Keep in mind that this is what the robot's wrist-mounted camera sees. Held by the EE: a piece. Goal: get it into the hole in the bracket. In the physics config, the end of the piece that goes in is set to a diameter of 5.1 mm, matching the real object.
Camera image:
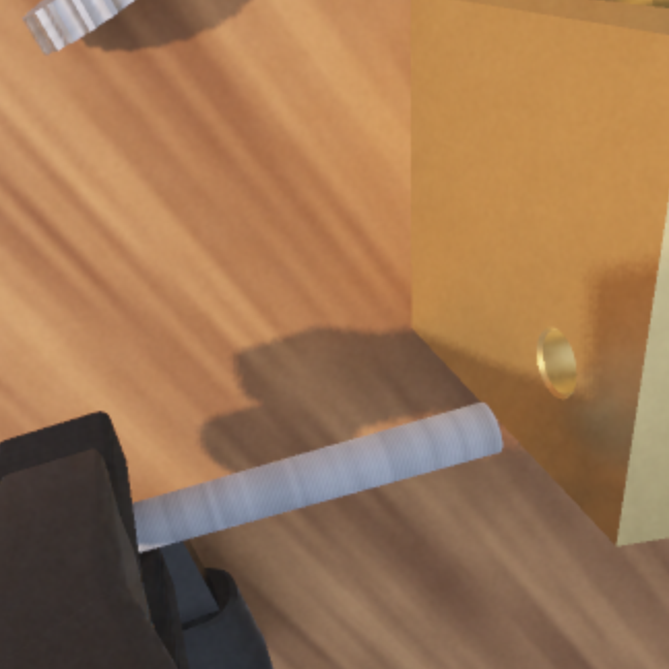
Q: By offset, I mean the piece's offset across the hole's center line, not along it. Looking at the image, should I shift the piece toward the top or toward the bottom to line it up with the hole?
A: Shift it toward the top of the image.
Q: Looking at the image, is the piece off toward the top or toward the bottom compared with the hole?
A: It's off toward the bottom of the image.
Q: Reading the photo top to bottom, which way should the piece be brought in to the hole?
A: Toward the top
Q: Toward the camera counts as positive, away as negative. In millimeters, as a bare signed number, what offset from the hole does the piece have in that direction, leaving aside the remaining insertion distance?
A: -5.0
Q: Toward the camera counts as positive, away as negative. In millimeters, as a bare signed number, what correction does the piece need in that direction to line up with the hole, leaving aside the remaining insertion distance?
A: 5.0
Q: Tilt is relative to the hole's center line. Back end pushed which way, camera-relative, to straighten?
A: Toward the camera.
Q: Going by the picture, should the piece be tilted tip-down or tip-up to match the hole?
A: tip-down
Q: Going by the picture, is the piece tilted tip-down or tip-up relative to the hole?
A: tip-up
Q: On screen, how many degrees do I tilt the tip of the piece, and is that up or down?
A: 6.0°, down
